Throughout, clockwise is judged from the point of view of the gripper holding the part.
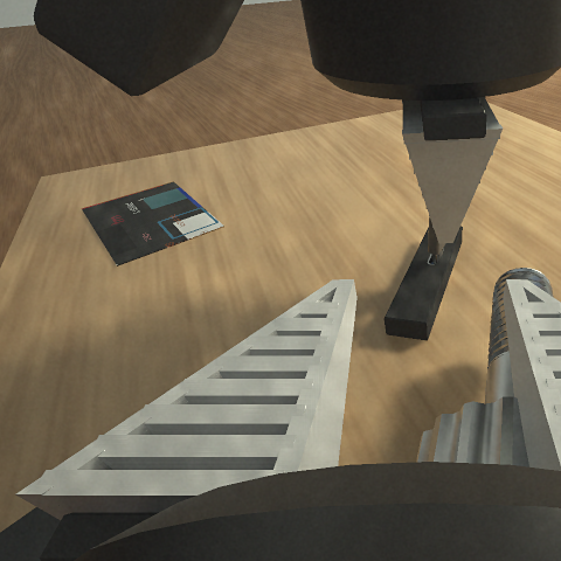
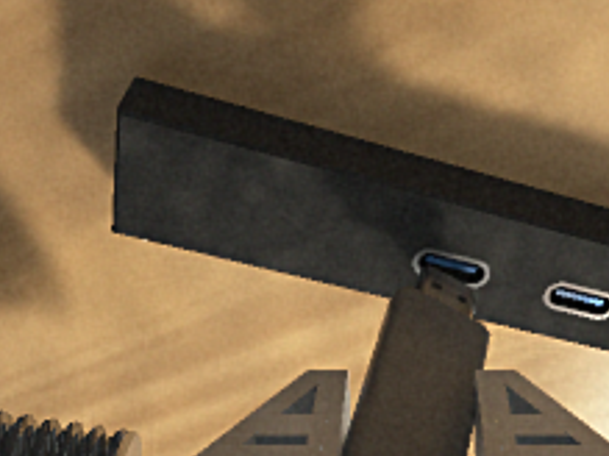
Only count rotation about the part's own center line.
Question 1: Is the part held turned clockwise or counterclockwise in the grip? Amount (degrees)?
27 degrees clockwise
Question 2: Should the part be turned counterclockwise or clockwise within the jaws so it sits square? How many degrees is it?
27 degrees counterclockwise
